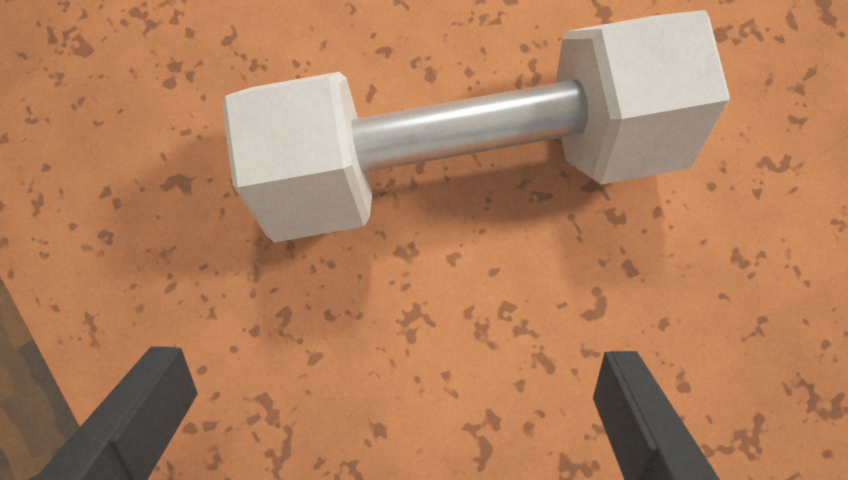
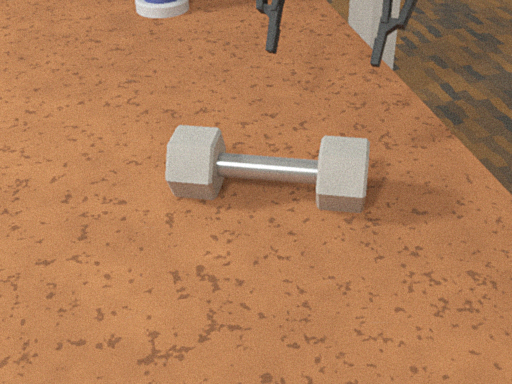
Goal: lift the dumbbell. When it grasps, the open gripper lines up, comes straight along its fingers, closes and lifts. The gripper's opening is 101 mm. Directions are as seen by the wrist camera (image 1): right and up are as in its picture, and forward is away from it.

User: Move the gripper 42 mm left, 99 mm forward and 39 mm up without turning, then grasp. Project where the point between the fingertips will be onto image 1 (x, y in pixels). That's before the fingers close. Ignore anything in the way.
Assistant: (317, 227)

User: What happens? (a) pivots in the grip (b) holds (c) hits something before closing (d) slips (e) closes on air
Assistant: d
